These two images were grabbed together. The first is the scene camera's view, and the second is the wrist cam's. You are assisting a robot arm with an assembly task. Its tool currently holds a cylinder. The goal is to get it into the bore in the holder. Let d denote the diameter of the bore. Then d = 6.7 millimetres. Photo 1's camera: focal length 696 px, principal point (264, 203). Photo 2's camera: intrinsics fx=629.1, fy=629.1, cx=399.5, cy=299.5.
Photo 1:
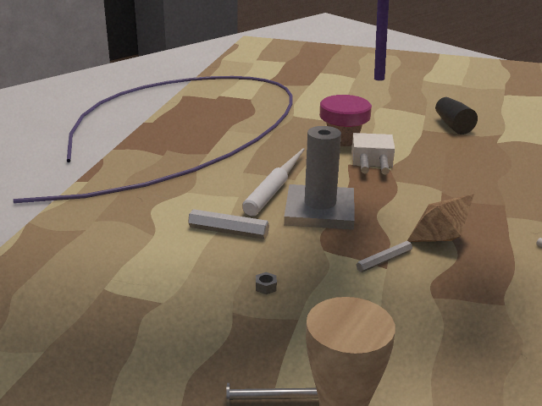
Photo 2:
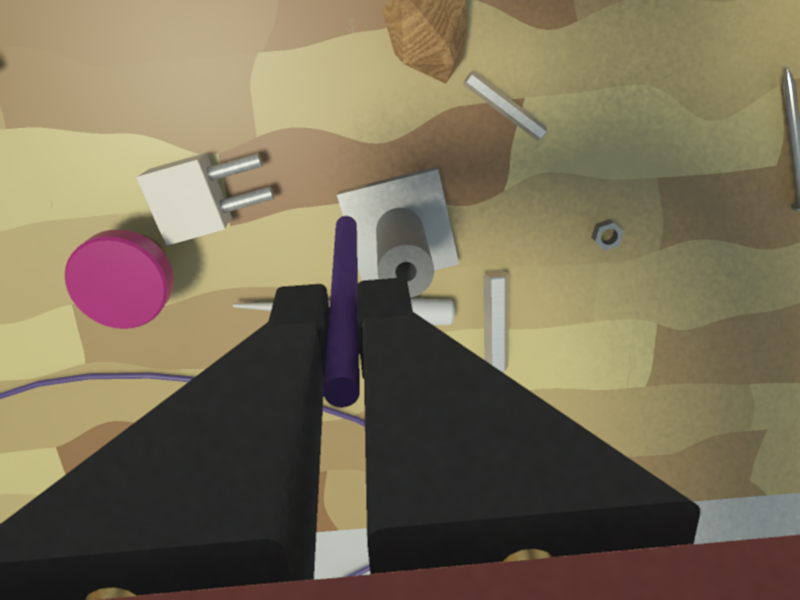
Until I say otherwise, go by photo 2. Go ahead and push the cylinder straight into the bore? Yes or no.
No. Swing the cylinder's rear end 2 degrees to the near side, pivoting on its tip. Shift the cylinder 15.8 mm right and 23.7 mm to the far side. Then guide it straight in.
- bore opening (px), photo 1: (324, 132)
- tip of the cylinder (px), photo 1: (379, 78)
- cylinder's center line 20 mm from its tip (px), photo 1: (381, 40)
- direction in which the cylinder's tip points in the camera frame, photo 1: [0.03, 0.87, 0.49]
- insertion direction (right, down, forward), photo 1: [-0.01, 0.87, 0.49]
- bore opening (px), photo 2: (405, 271)
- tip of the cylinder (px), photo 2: (346, 225)
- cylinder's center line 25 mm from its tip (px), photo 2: (345, 264)
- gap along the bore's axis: 26.6 mm
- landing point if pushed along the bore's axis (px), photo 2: (349, 198)
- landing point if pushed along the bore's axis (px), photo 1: (374, 127)
